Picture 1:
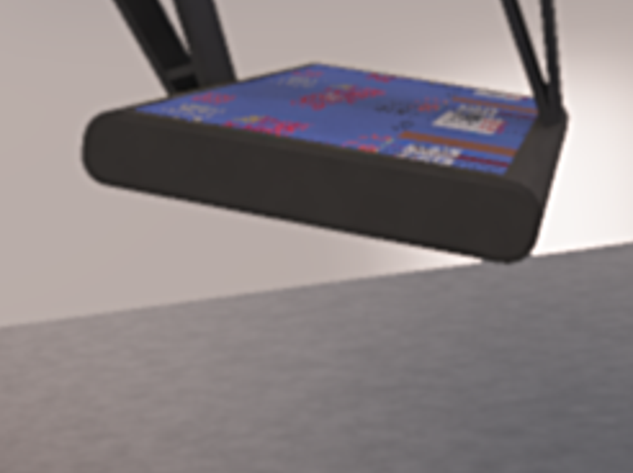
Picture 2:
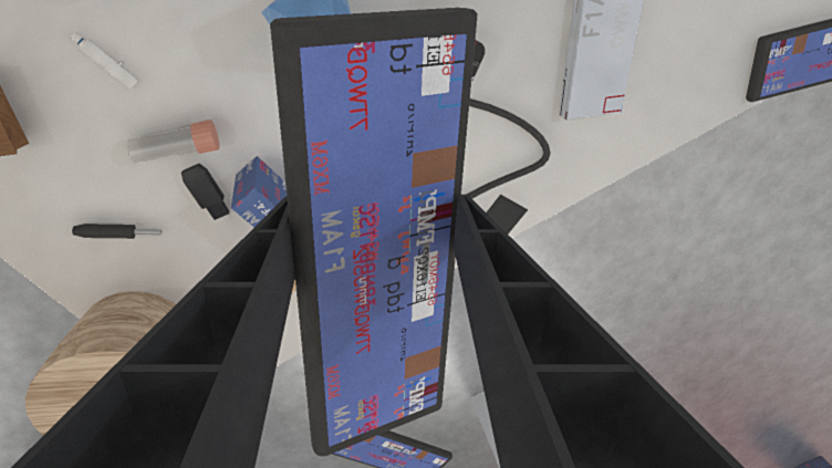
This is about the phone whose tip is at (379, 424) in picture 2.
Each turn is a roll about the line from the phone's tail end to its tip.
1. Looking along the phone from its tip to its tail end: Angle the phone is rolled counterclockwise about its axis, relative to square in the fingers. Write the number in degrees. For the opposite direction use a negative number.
-25.0
